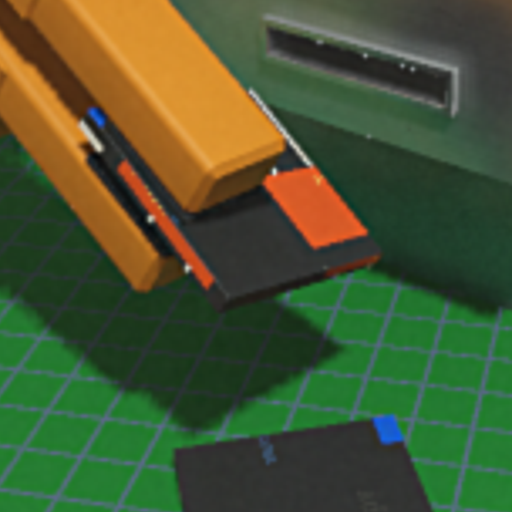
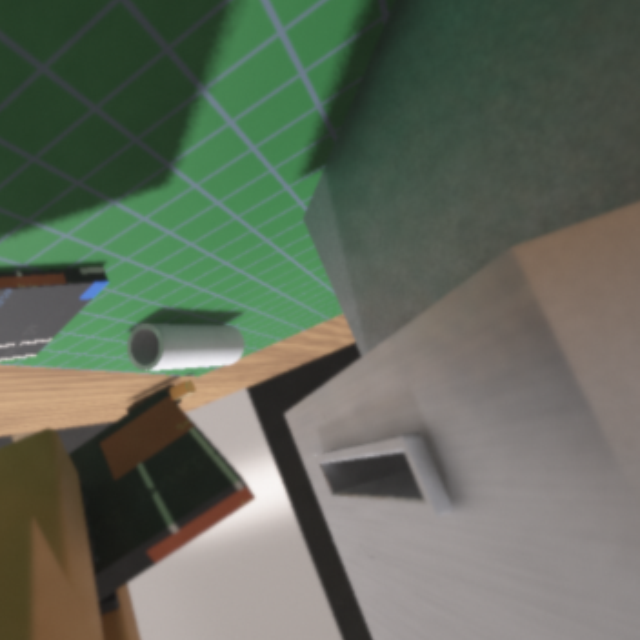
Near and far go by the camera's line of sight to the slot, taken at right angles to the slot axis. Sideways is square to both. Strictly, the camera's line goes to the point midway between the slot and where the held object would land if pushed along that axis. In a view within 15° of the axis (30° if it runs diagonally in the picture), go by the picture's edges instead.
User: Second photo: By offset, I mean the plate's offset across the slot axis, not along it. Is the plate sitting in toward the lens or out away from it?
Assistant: out
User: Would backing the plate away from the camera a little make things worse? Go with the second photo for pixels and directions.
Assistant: Yes
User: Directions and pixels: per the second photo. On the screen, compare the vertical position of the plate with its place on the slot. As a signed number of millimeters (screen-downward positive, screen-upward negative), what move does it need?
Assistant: +16 mm
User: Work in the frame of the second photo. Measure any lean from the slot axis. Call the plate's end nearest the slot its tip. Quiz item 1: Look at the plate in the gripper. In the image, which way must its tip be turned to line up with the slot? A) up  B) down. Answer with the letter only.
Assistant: B
